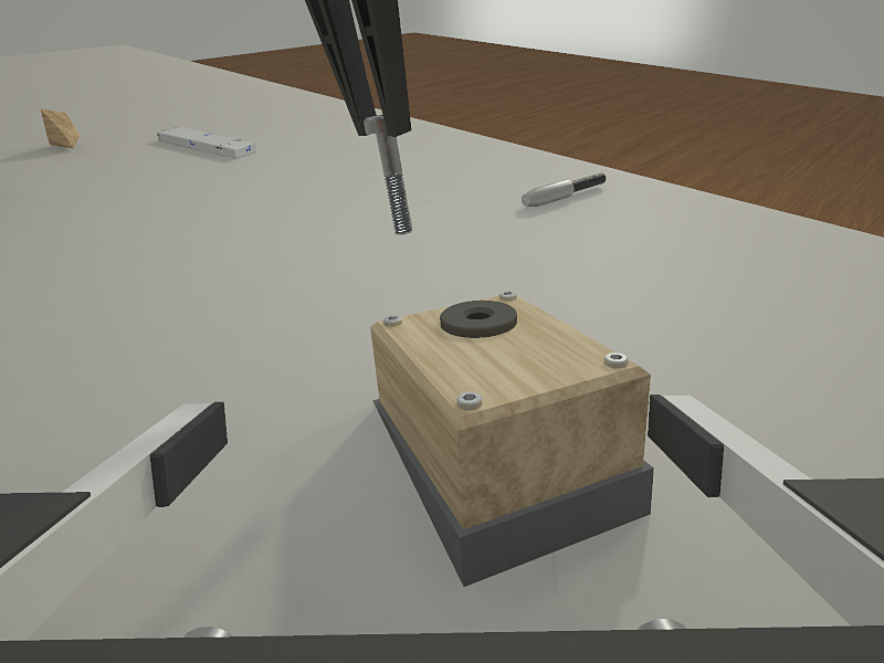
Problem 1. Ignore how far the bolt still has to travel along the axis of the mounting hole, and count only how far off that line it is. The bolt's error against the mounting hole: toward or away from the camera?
Away

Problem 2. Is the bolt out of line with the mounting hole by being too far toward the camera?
No

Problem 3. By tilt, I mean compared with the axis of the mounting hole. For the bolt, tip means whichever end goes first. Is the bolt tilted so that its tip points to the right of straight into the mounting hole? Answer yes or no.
yes

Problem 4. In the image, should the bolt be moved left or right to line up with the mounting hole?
Right
